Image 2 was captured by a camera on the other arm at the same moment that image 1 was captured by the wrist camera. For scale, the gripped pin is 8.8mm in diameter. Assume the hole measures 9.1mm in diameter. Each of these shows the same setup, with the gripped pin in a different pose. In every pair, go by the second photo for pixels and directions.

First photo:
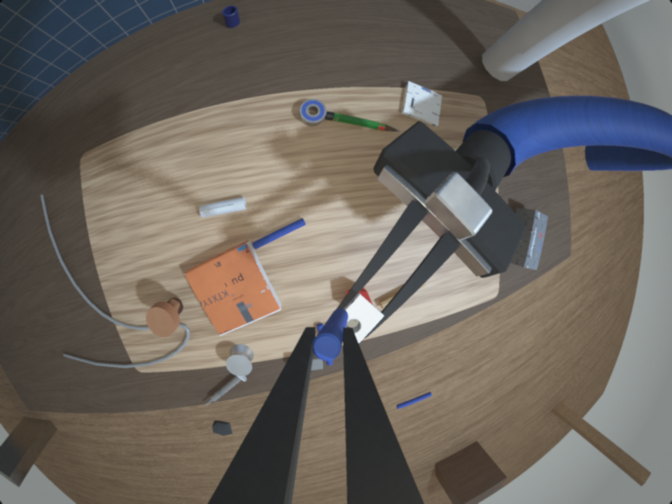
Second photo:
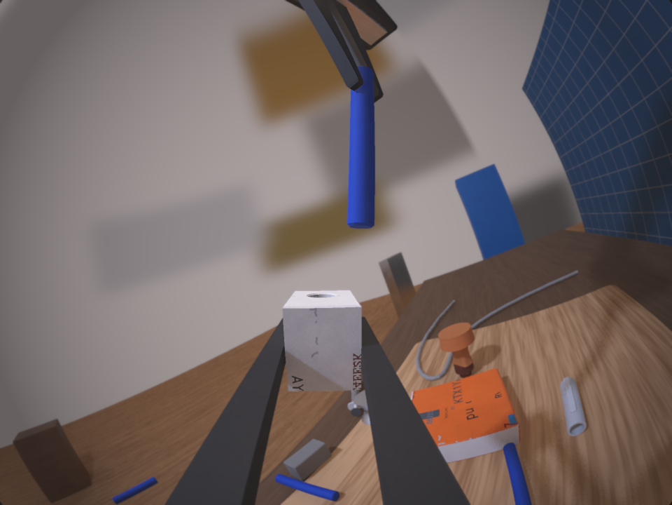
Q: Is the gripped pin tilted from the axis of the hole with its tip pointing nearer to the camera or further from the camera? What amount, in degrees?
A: nearer, 3°
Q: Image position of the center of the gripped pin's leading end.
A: [360, 227]

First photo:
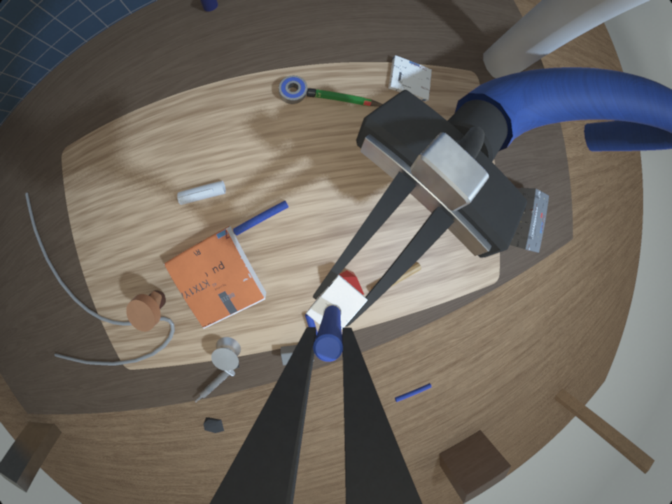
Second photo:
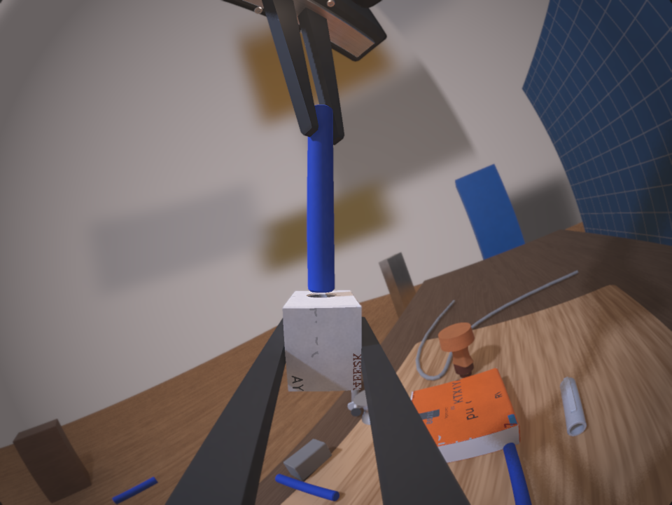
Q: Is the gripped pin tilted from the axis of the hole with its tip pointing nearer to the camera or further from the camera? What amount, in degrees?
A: 0°
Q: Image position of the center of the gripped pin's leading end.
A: [321, 291]

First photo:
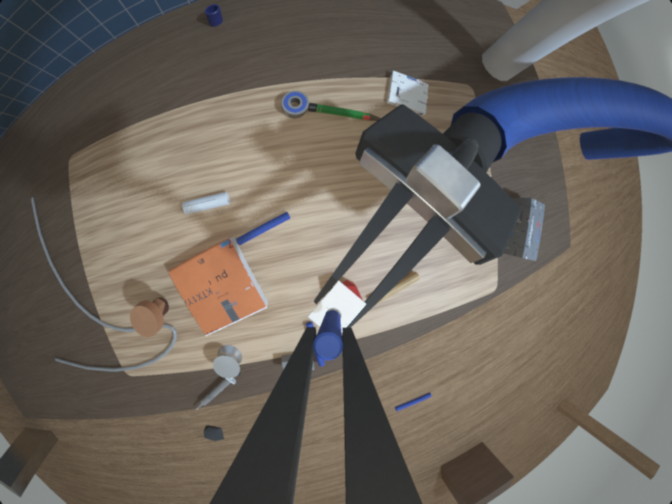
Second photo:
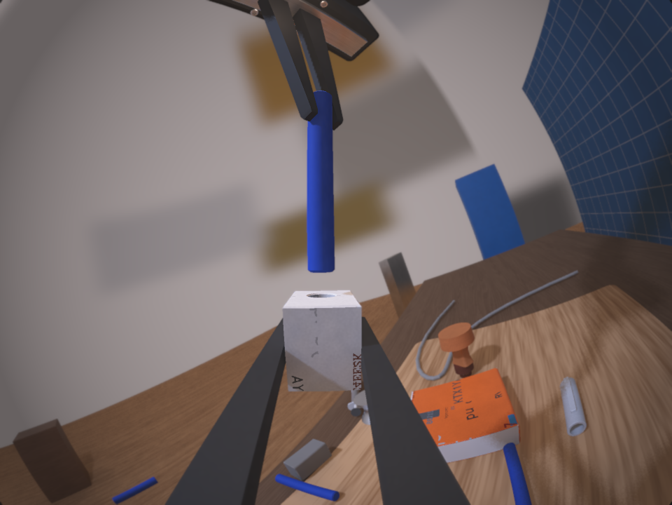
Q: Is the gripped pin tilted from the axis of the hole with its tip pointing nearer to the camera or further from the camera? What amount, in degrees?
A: 0°
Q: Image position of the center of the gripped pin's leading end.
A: [321, 271]

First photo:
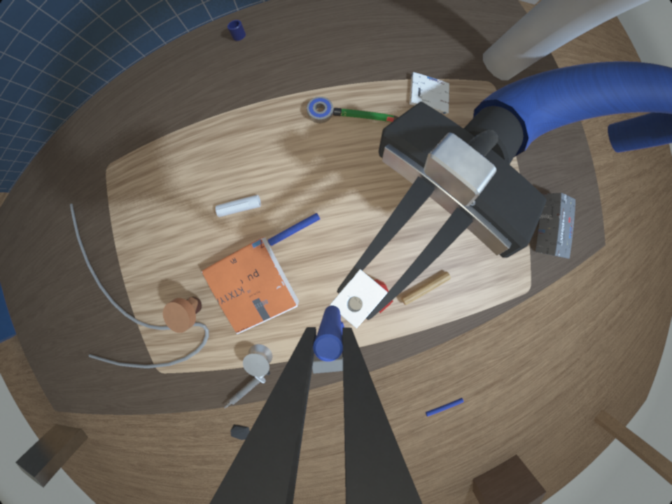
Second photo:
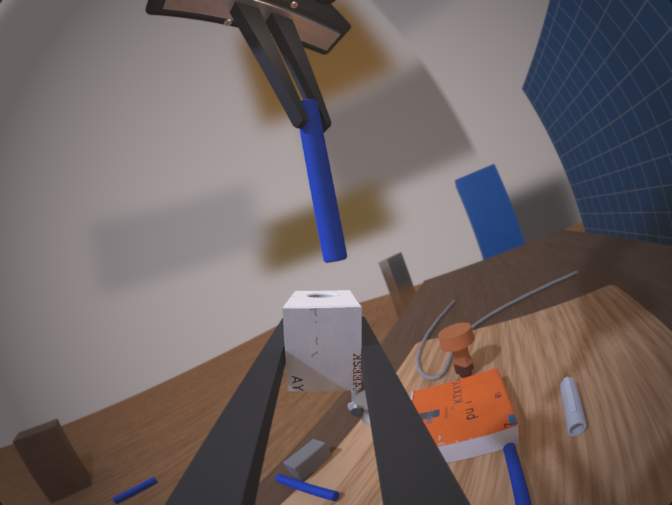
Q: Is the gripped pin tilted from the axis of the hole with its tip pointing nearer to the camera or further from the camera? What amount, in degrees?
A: further, 2°
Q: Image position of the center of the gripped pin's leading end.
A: [335, 260]
